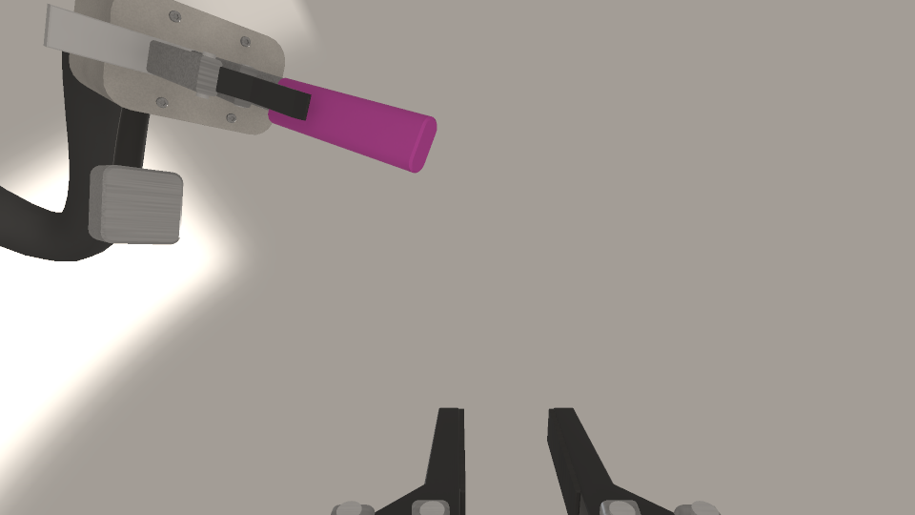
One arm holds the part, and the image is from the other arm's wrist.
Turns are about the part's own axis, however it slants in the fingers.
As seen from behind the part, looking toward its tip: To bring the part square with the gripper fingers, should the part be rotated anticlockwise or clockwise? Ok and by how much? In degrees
Clockwise, 9°
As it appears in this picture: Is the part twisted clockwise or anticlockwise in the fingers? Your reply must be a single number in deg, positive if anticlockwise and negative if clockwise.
-9
